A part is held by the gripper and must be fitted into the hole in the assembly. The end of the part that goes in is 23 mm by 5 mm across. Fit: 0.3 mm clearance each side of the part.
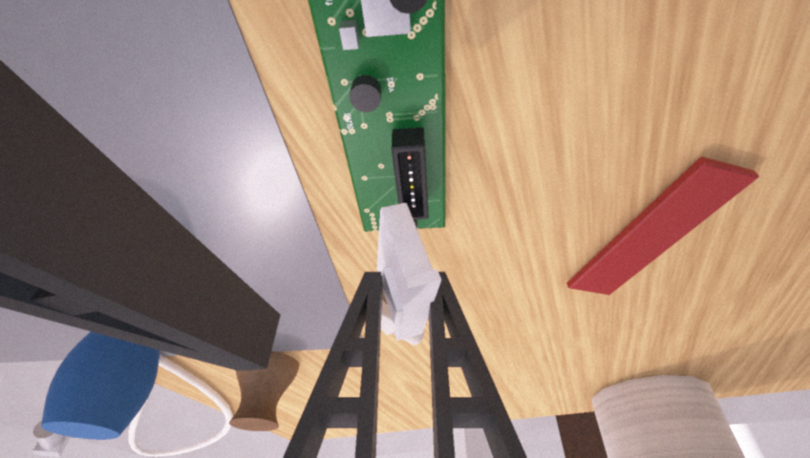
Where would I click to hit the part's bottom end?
[389, 238]
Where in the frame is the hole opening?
[411, 187]
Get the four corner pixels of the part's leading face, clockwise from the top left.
[380, 206], [406, 201], [397, 263], [376, 268]
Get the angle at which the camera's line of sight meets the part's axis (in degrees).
59°
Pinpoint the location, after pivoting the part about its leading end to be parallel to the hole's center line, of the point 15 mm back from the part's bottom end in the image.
[387, 303]
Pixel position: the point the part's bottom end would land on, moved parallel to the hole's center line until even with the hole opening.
[392, 159]
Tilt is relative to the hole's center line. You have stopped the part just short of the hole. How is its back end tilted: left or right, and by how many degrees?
Right, 18°
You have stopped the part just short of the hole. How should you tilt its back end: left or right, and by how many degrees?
Left, 18°
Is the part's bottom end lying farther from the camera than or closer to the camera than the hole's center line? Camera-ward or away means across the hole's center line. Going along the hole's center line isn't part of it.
Closer
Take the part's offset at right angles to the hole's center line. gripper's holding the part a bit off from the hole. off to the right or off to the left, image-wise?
to the left
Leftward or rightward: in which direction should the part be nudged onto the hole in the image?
Rightward
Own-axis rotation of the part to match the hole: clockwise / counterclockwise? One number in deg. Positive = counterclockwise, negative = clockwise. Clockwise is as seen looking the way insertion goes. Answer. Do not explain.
+9
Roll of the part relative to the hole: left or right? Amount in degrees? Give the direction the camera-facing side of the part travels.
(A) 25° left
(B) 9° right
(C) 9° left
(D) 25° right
B
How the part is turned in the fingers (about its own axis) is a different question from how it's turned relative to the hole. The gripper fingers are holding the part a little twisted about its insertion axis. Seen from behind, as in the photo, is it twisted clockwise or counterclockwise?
Clockwise
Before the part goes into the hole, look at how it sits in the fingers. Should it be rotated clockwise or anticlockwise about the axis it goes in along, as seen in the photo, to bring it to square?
It should be rotated anticlockwise.
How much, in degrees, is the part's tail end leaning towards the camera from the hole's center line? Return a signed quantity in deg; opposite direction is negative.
-8
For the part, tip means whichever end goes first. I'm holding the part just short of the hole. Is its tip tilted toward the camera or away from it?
Toward the camera.
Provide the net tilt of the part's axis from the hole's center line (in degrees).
19°
